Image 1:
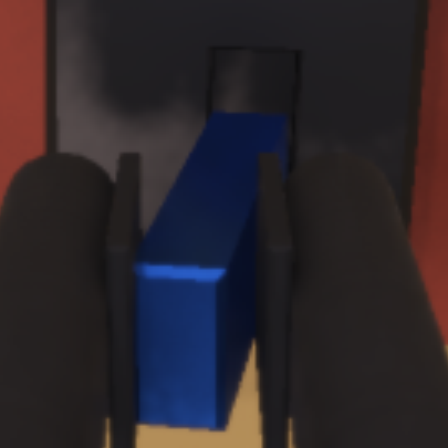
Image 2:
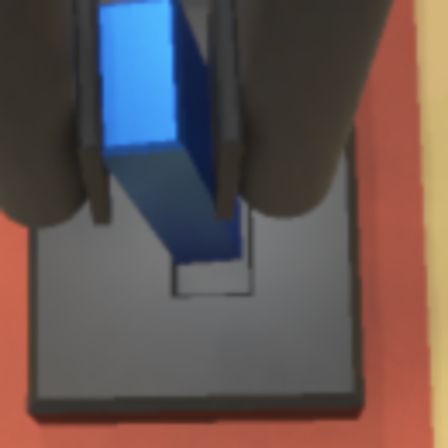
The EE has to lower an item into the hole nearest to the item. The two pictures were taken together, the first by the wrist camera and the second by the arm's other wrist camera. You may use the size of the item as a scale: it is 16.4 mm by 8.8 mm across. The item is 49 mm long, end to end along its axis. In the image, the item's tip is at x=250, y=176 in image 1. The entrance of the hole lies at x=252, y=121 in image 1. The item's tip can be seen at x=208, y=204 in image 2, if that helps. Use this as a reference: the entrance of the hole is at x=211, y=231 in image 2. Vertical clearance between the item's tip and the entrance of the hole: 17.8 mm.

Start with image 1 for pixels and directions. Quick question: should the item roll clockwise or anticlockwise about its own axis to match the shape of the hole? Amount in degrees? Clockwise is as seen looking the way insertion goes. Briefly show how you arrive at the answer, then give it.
Across its tip, its midline runs from x=220, y=175 to x=280, y=178
Matched to the hole, that would run from x=220, y=174 to x=280, y=179
So it's rolled about 2° anticlockwise
Answer: clockwise, 2 deg

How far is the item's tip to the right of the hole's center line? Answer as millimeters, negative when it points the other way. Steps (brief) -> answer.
Tip at x=250, y=176, hole at x=252, y=121
Gap along the axis ≈ 17.8 mm
Pushed straight in, it lands at x=251, y=132
Its miss has a component of 0.3 px to the left
Scale that way ≈ 7.7 px/mm
Offset = 0.3 / 7.7 = 0.0 mm
Answer: 0.0

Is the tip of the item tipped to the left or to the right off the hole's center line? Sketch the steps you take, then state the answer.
Tip at x=250, y=176
30 mm back along its center line: x=209, y=273
If it were straight, that would be at x=247, y=273
The difference has a component of 37.2 px to the left
At about 9.83 px/mm, that's 37.2 / 9.83 = 3.8 mm
Its rear end leans asin(3.8 / 30) = 7° that way, so its tip points to the right
Answer: right

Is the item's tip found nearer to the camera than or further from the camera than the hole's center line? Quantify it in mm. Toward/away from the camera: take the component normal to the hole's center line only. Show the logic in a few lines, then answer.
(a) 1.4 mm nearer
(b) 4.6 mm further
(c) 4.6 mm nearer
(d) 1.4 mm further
Image 1: tip at x=250, y=176, hole at x=252, y=121
Image 2: tip at x=208, y=204, hole at x=211, y=231
Let g be the gap along the axis, d the offset away from image 1's camera, and s the offset to the right in image 1
s ≈ 0.0 mm
In image 1 it looks 6.6 mm out along the axis: 0.29 g + 0.96 d = 6.6
In image 2 it looks 3.5 mm out along the axis: 0.27 g - 0.96 d - 0.04 s = 3.5
Solving: g = 18.0 mm, d = 1.4 mm
Answer: d
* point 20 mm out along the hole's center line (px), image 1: x=250, y=171
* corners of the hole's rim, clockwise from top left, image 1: x=212, y=50, x=299, y=53, x=291, y=191, x=207, y=187
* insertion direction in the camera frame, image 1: [0.04, -0.37, 0.93]
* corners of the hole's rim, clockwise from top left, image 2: x=172, y=170, x=247, y=168, x=250, y=292, x=173, y=294
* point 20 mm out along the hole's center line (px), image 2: x=208, y=189
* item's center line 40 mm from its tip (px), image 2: x=153, y=102
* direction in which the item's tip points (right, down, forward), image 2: [0.17, 0.16, 0.97]
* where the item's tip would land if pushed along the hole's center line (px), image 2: x=211, y=240
